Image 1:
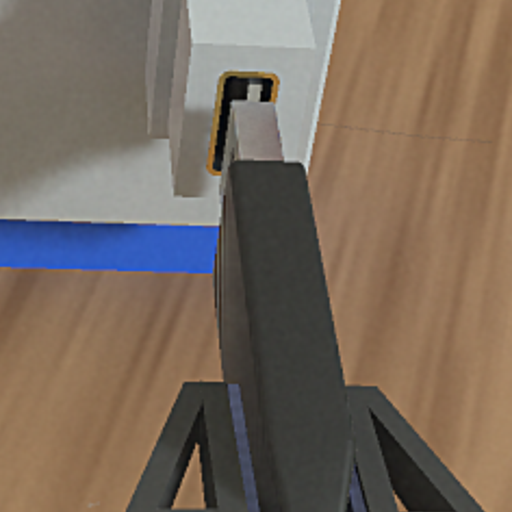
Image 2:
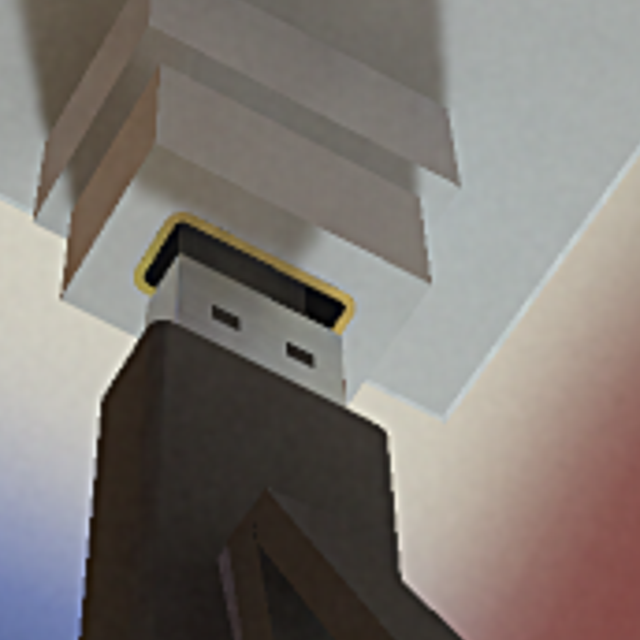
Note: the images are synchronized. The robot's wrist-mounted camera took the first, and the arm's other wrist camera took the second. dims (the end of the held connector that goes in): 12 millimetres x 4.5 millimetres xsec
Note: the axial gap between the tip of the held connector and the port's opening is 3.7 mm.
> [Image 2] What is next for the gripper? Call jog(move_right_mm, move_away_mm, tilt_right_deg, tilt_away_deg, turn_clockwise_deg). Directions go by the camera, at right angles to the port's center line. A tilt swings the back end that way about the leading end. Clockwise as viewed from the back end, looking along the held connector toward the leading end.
jog(0.0, -0.1, 0, 0, 0)
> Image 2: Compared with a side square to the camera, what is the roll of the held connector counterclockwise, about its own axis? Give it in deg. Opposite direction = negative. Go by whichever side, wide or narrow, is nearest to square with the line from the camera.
-30
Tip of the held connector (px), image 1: [246, 146]
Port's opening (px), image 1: [242, 125]
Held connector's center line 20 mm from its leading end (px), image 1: [264, 275]
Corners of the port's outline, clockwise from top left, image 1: [224, 75], [274, 77], [258, 172], [211, 170]
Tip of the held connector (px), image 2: [244, 320]
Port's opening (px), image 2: [244, 292]
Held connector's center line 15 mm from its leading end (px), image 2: [244, 441]
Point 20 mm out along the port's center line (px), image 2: [244, 452]
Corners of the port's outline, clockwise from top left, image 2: [178, 217], [349, 304], [308, 365], [139, 280]
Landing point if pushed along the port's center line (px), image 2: [244, 293]
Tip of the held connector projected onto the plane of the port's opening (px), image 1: [243, 125]
